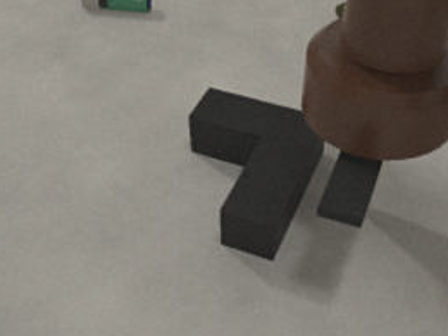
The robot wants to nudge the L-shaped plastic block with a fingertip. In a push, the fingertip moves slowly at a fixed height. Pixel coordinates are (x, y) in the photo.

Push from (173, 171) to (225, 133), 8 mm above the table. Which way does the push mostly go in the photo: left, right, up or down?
right

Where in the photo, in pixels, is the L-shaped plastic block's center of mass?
(261, 161)

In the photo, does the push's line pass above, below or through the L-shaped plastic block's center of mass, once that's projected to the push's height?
Above it

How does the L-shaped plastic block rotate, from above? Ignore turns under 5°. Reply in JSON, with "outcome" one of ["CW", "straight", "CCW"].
{"outcome": "CW"}
